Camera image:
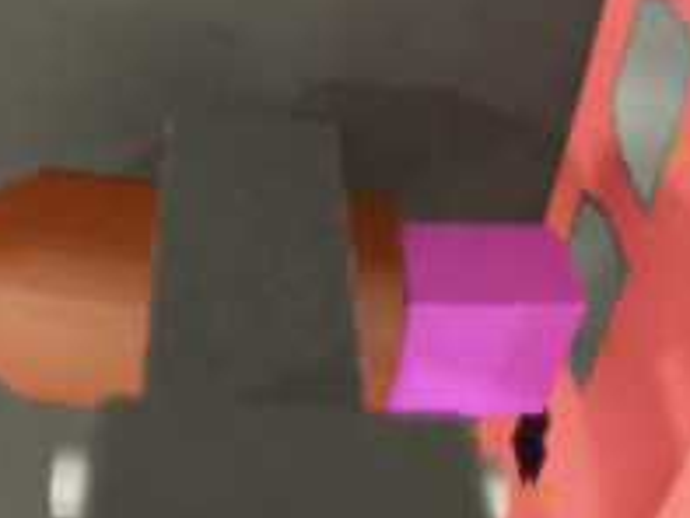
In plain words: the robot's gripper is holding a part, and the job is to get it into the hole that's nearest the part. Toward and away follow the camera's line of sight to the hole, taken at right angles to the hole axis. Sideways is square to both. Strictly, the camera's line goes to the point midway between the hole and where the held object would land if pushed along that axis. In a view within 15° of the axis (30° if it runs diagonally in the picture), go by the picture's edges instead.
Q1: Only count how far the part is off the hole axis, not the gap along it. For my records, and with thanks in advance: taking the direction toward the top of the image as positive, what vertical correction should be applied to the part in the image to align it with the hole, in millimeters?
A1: +2.8 mm
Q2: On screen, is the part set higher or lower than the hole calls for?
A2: lower
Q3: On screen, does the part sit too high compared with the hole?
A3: No
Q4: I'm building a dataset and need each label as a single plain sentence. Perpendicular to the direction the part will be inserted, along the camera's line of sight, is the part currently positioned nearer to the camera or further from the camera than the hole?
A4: It is positioned nearer to the camera.
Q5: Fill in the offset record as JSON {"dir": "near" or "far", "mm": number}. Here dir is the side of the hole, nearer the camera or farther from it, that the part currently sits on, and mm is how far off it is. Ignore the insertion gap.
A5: {"dir": "near", "mm": 3.3}
